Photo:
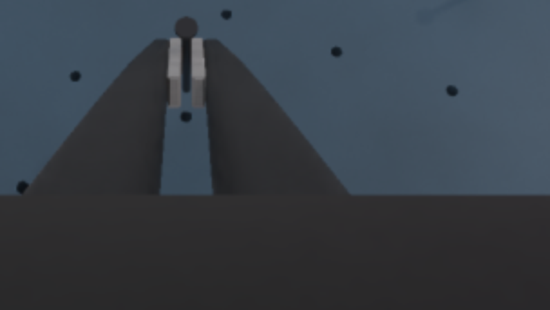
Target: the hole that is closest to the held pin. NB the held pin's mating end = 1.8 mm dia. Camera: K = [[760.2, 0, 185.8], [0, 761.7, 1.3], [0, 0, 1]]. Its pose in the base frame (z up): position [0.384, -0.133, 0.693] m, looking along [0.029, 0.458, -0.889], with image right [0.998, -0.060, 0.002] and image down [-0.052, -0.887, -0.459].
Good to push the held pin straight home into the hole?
Yes. It's lined up and straight, so push it straight in.
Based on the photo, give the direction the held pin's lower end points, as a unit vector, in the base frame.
[0.00, 0.00, -1.00]
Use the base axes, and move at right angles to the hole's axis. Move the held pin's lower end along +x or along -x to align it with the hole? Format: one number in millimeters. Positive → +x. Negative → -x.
0.0
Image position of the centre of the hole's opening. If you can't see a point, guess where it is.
(186, 116)
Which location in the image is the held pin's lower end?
(186, 93)
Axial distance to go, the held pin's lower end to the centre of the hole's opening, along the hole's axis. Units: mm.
15.9 mm
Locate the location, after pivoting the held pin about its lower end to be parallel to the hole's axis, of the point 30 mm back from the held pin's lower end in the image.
(186, 32)
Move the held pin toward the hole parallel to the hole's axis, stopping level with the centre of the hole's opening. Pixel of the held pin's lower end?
(186, 117)
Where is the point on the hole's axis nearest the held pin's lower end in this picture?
(186, 91)
